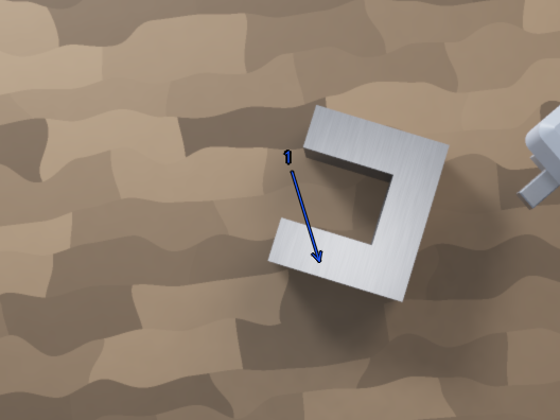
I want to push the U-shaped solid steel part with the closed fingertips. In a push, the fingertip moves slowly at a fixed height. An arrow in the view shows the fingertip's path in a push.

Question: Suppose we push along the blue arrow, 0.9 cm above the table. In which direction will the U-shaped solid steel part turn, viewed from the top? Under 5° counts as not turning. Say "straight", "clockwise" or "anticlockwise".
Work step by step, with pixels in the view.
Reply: The push goes from (292, 171) to (319, 261).
In the view, it goes mostly down.
The center of mass is at (367, 208).
The push's line passes left of the center of mass.
Pushing down, left of the center of mass, turns it counterclockwise.
Answer: anticlockwise
